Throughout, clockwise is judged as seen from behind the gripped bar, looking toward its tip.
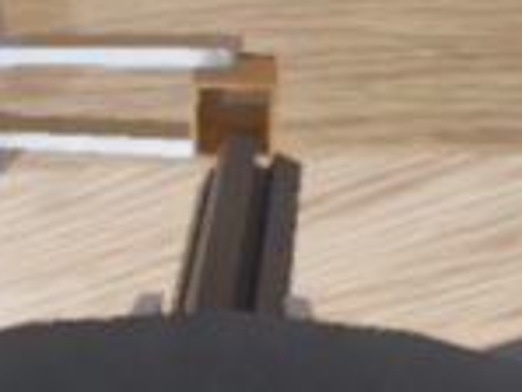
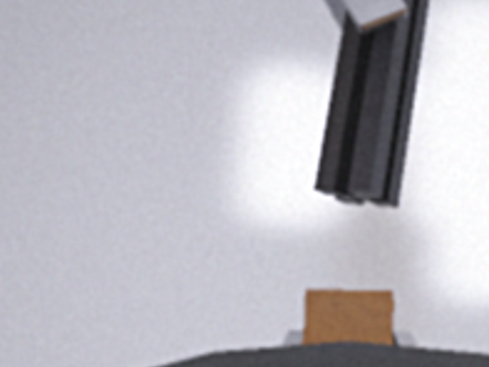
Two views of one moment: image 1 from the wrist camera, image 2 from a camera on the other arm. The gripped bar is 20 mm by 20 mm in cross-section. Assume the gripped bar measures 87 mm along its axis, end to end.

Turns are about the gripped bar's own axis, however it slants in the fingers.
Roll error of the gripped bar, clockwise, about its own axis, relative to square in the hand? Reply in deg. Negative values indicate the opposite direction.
24
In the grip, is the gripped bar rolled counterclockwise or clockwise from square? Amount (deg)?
Clockwise, 24°
